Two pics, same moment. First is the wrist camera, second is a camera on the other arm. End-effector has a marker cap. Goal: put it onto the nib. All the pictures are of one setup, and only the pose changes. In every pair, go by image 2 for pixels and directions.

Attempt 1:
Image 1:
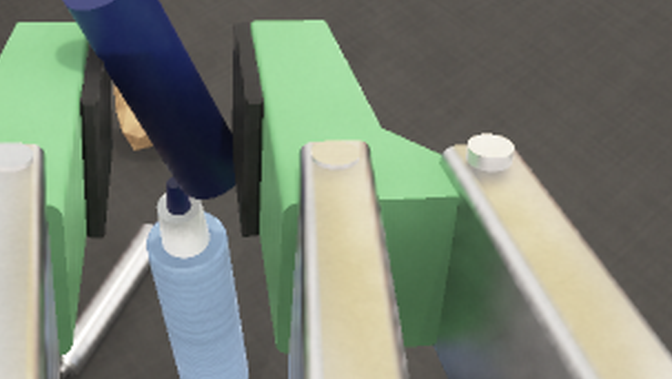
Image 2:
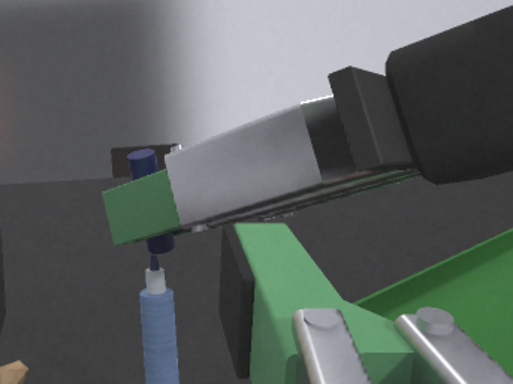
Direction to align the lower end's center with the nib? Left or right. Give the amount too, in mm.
3.0 mm left
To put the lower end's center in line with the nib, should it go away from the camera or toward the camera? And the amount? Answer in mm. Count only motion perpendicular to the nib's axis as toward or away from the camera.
4.5 mm toward
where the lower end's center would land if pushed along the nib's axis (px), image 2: [162, 251]
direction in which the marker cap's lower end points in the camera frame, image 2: [0.21, 0.93, 0.30]

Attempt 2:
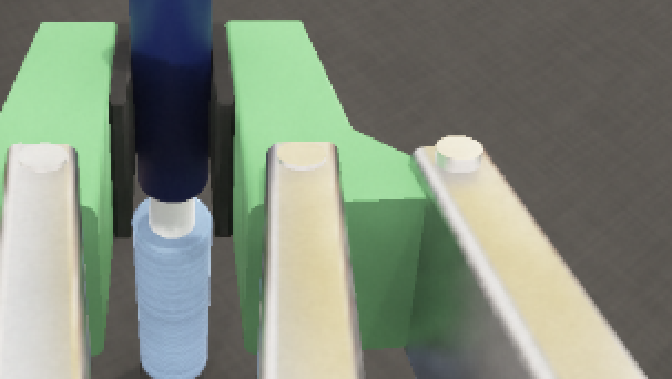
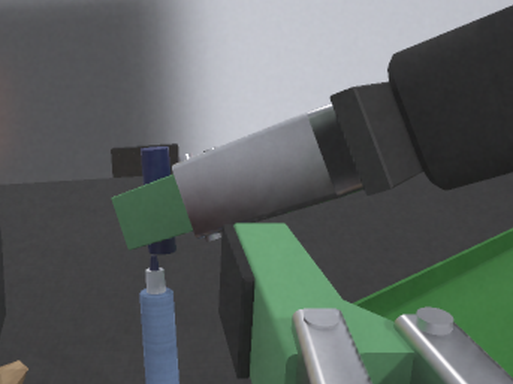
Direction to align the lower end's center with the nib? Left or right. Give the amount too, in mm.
3.1 mm left
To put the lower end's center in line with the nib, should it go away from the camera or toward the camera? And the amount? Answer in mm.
2.0 mm away
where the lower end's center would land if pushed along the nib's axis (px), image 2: [162, 256]
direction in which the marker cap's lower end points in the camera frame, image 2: [0.08, 0.99, 0.09]

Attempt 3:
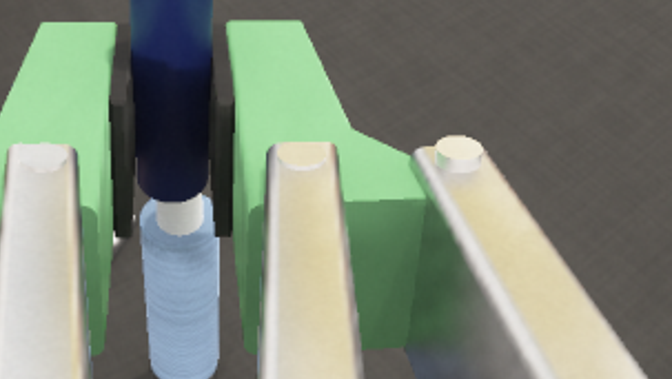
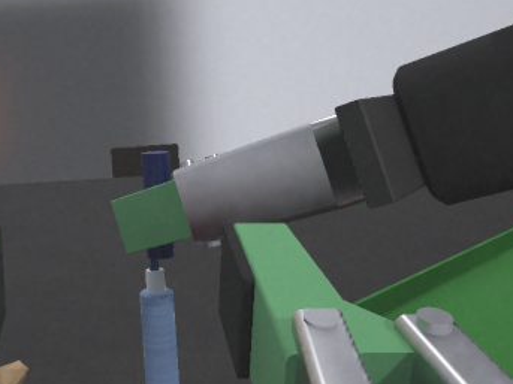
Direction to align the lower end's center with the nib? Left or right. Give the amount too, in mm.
2.5 mm left
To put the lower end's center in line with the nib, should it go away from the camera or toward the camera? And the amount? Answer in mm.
2.7 mm away
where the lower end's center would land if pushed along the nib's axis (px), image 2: [161, 256]
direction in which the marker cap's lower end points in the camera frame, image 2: [0.06, 0.99, 0.08]

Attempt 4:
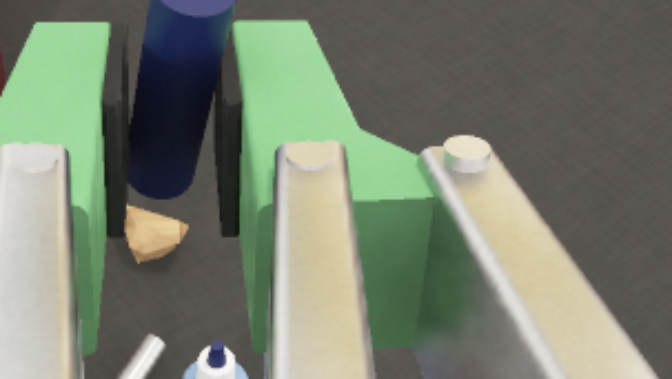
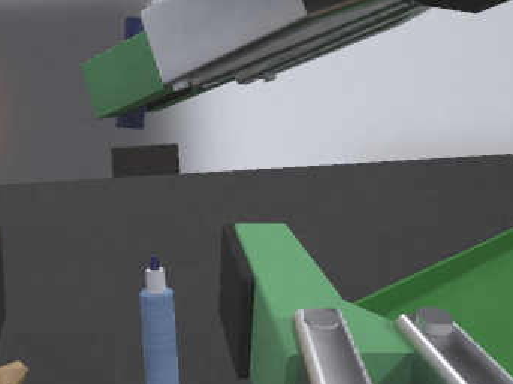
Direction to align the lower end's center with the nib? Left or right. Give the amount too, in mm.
5.3 mm right
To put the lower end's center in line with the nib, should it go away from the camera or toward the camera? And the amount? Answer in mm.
7.4 mm away
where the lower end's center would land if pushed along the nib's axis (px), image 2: [138, 261]
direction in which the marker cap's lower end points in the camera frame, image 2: [-0.09, 0.99, 0.05]

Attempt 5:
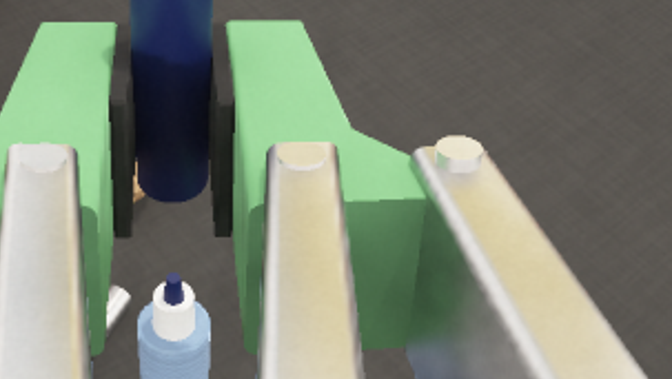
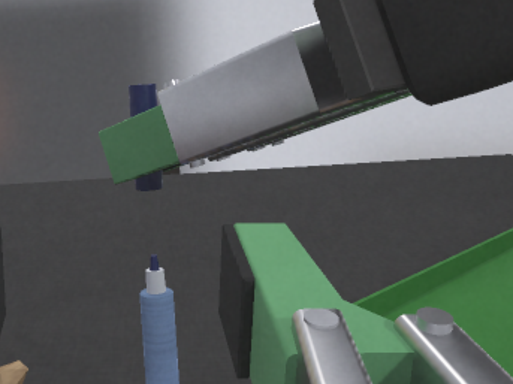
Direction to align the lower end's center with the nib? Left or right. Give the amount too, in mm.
0.0 mm
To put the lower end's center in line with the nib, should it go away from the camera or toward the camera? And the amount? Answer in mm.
0.0 mm
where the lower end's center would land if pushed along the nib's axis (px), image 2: [153, 255]
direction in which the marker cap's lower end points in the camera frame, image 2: [0.07, 0.99, 0.10]

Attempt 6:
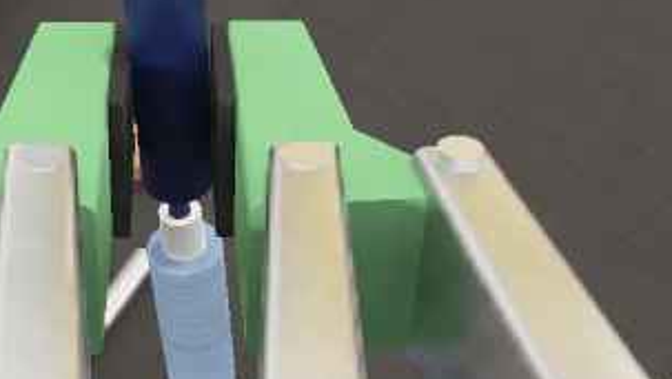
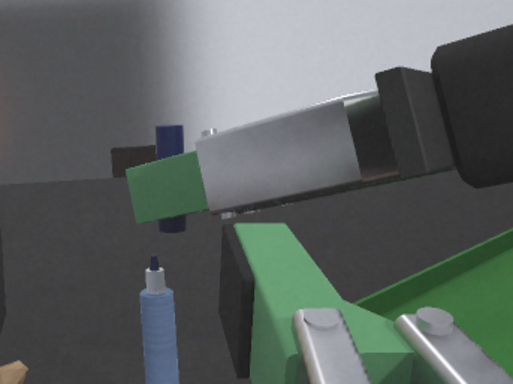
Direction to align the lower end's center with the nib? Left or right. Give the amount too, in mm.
6.9 mm left
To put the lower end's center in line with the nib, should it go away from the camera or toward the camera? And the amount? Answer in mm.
3.6 mm away
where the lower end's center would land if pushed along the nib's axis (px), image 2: [173, 256]
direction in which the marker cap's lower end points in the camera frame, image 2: [0.03, 1.00, 0.08]
